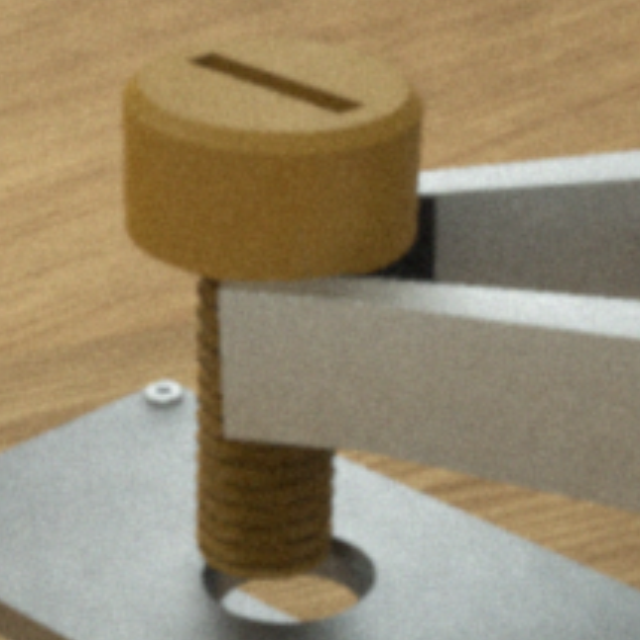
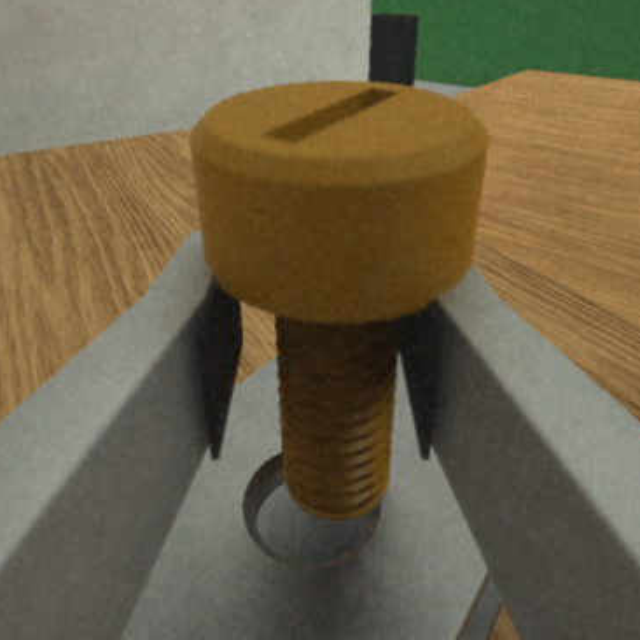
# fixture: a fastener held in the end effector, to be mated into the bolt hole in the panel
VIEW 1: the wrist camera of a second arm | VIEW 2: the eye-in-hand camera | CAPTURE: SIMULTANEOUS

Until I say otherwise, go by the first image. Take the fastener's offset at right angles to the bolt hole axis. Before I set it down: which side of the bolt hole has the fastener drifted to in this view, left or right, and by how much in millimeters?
Left, 3.5 millimeters

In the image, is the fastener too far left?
Yes

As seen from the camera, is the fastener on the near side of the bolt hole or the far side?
far

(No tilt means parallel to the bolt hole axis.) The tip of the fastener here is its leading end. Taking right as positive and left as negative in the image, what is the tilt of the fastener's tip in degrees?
-2°
